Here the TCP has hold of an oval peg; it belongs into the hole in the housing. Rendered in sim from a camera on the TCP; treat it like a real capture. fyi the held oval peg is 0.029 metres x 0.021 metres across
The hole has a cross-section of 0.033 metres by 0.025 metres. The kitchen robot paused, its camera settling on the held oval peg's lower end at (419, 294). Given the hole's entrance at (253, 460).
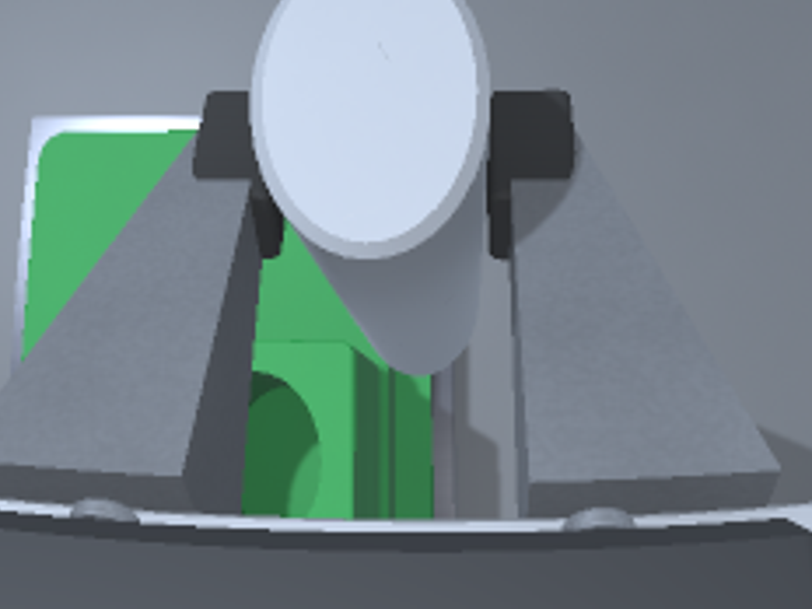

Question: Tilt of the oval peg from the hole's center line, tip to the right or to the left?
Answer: Left
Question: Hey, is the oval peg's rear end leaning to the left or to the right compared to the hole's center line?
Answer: Right
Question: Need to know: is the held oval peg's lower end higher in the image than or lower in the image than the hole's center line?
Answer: Higher
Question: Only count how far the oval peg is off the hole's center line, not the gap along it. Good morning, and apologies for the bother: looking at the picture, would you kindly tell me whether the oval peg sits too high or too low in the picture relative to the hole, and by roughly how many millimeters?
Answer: Too high, by 30 mm
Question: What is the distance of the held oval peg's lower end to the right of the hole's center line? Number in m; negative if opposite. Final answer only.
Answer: 0.031
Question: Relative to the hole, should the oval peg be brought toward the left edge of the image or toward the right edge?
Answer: It should be brought toward the left edge.
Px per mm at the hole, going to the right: 5.4
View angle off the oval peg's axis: 9.4 deg
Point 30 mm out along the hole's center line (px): (208, 455)
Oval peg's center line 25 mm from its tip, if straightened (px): (402, 268)
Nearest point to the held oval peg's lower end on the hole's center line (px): (239, 458)
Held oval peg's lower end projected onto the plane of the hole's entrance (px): (424, 303)
